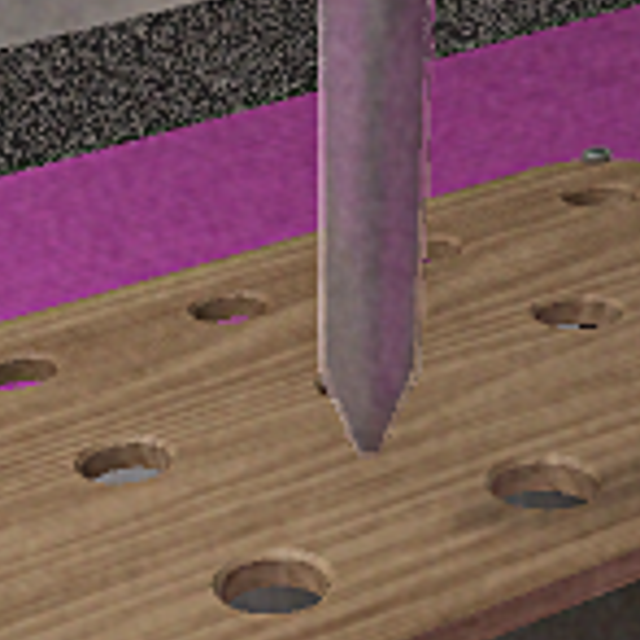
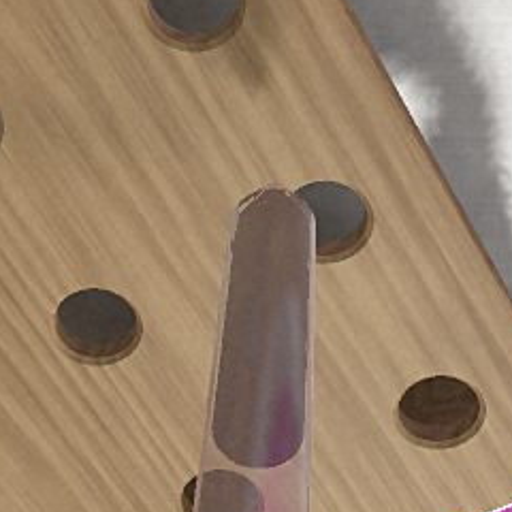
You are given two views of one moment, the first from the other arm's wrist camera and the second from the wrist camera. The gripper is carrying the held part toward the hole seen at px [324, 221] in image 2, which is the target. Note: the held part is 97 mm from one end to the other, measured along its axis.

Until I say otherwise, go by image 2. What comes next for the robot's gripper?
Swing the held part's rear end 2.4° to the right and 2.0° away from the viewer, pivoting on its tip. Shift the held part 6.8 mm to the right and 12.2 mm away from the viewer. Then push it straight in.
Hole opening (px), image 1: [274, 580]
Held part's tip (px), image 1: [368, 454]
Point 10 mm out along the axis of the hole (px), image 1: [269, 505]
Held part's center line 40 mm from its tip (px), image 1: [374, 94]
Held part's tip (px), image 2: [275, 190]
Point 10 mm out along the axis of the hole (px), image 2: [327, 258]
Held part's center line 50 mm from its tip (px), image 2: [259, 410]
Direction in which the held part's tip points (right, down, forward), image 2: [0.06, -0.40, 0.91]
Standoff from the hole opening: 11.6 mm
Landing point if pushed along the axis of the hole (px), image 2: [274, 150]
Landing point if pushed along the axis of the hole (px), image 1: [369, 540]
